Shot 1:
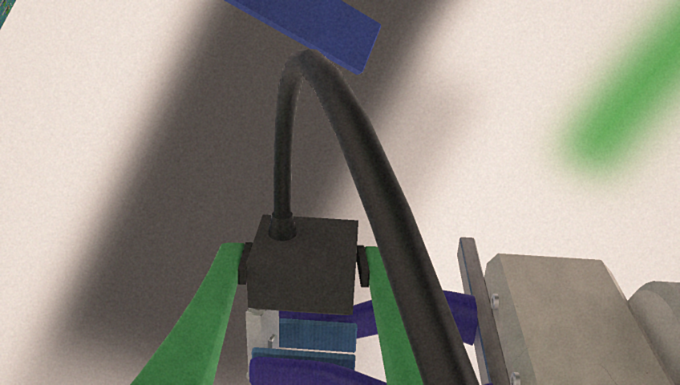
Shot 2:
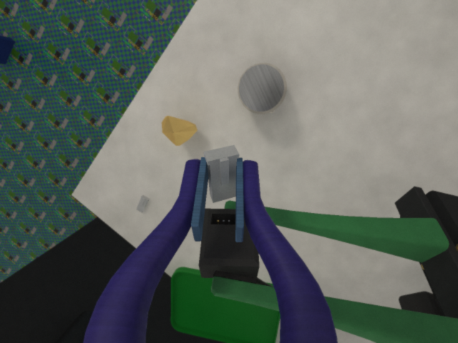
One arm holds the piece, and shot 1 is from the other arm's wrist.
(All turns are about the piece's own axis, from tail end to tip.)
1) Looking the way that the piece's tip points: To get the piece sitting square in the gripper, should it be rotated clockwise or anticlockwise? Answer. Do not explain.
clockwise

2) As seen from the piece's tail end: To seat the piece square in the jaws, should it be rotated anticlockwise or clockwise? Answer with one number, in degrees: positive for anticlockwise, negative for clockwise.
-20
